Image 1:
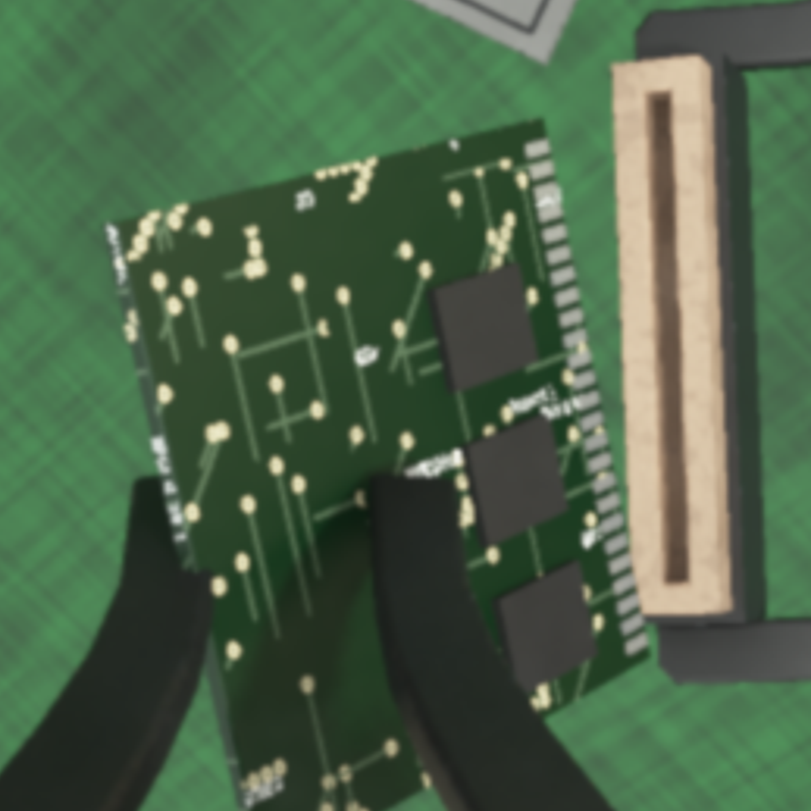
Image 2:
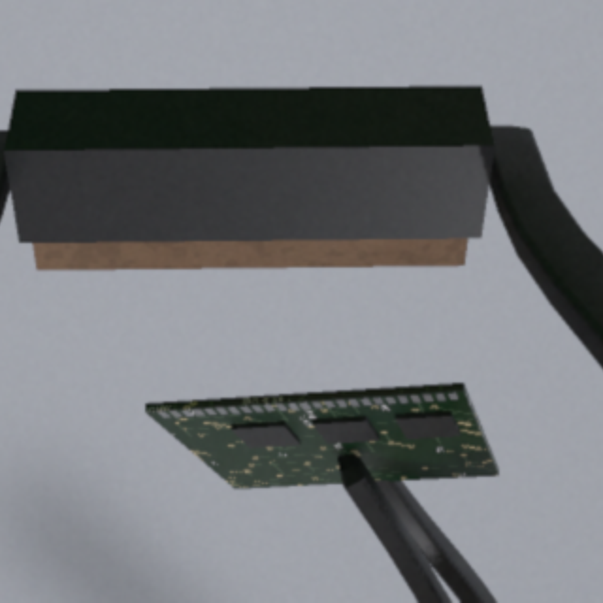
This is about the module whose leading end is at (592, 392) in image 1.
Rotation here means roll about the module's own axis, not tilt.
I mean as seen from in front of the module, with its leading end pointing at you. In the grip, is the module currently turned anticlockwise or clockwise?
clockwise
